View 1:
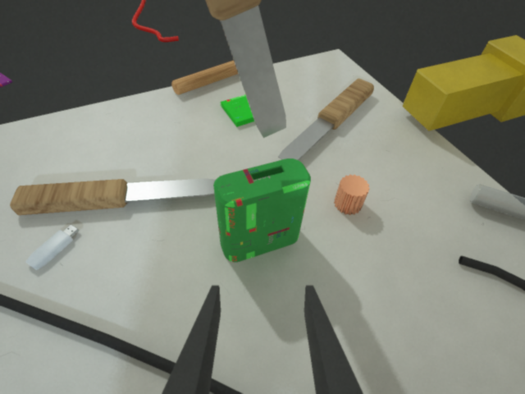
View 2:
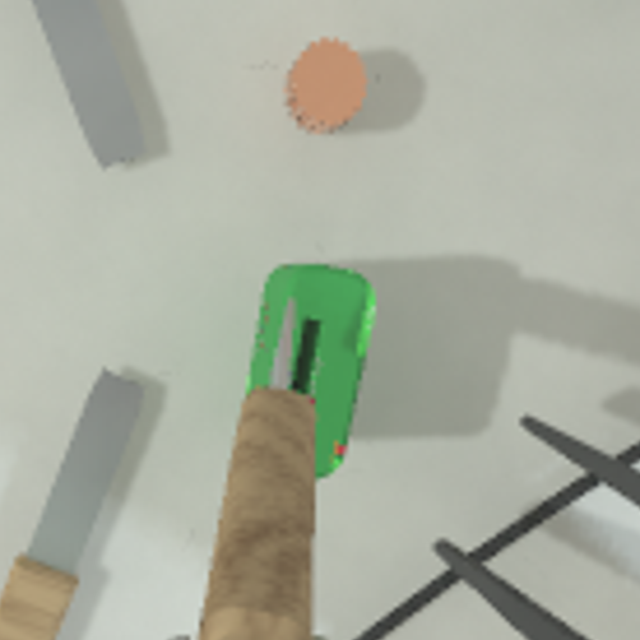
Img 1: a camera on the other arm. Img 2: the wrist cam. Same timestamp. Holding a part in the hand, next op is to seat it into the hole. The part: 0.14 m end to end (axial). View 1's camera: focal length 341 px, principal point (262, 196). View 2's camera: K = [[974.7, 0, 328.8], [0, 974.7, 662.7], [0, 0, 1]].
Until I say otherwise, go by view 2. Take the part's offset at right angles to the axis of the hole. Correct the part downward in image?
Yes

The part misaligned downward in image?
No

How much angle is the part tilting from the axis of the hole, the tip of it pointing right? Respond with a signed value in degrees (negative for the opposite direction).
8

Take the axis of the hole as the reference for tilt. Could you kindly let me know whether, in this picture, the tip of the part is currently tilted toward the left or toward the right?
The tip is tilted toward the right.

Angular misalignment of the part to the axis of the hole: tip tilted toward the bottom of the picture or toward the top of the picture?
up

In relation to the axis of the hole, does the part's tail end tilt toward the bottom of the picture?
yes

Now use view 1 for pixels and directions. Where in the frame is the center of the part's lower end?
(274, 132)

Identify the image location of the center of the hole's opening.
(267, 172)

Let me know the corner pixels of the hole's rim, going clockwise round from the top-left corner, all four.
(251, 174), (281, 166), (284, 171), (253, 179)

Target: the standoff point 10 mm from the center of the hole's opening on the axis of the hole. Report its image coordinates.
(268, 159)

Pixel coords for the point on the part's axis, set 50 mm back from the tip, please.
(248, 45)

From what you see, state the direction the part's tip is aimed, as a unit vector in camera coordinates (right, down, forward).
[0.25, 0.60, 0.76]

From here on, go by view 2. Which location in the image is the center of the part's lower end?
(284, 327)

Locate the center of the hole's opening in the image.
(306, 356)

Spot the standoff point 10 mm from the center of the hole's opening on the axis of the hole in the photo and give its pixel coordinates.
(311, 360)

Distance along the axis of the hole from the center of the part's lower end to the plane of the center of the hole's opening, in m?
0.0198 m

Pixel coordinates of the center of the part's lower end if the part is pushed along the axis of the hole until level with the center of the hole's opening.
(276, 322)

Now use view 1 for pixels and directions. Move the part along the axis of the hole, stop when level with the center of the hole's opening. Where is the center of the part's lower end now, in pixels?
(272, 158)
